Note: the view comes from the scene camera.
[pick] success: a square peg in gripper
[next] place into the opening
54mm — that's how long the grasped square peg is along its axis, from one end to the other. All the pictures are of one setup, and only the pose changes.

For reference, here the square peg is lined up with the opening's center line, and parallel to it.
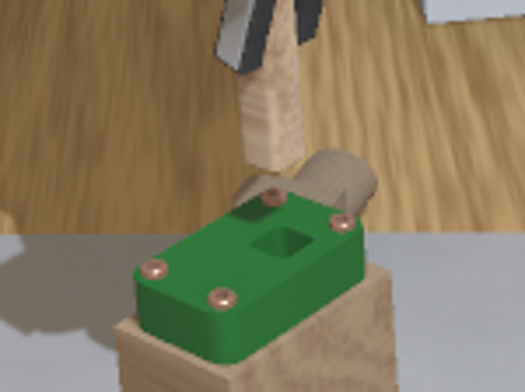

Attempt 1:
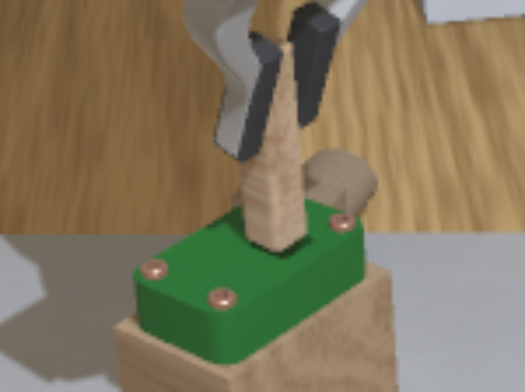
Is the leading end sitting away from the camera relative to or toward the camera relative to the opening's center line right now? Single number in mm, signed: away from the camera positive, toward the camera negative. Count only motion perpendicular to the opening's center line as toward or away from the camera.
1.2
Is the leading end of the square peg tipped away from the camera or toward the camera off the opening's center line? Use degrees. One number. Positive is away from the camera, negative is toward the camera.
5

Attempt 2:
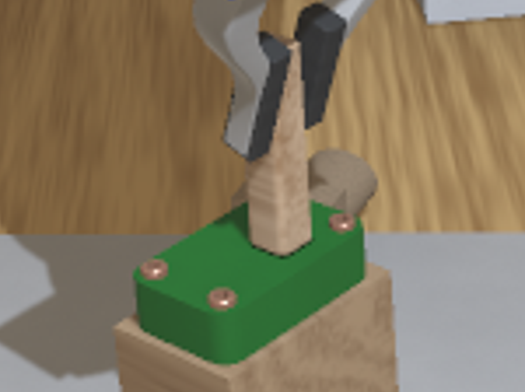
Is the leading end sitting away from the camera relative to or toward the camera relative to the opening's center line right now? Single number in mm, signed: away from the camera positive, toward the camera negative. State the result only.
0.1
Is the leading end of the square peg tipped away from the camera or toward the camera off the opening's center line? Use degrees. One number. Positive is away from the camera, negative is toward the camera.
0

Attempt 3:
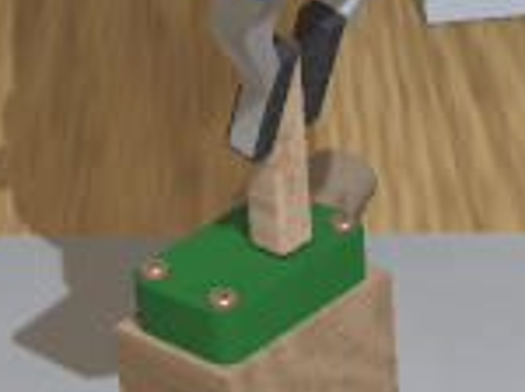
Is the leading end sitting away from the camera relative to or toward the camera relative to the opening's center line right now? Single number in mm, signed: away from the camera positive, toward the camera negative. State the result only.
-0.1
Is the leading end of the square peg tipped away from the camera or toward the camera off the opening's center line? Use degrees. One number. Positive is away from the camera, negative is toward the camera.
-1

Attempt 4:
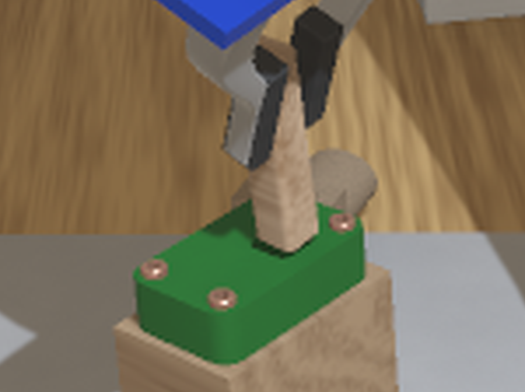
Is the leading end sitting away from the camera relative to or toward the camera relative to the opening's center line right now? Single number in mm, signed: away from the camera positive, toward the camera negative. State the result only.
-1.8
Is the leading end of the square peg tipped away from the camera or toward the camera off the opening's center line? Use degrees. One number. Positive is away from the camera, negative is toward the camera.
8

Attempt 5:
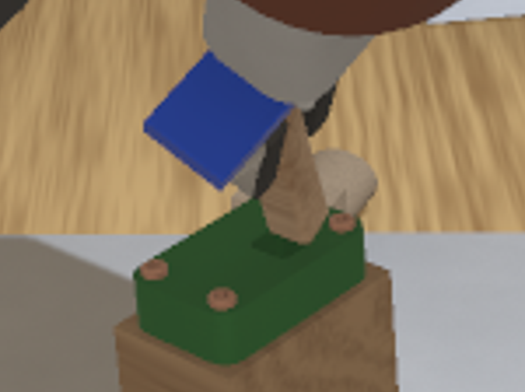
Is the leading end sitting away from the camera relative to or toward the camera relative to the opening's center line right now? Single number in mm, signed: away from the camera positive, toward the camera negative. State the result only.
-4.9
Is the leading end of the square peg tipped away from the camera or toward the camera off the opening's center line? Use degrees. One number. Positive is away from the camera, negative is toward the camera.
26
